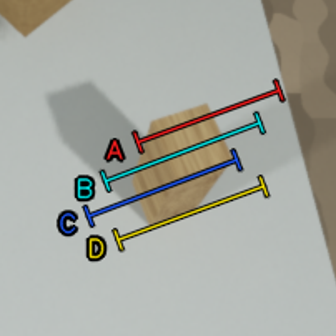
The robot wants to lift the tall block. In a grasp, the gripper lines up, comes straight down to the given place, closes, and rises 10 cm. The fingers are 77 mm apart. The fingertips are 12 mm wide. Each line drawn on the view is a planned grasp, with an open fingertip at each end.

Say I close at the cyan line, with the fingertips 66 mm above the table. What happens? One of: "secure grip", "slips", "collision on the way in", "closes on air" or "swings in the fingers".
secure grip
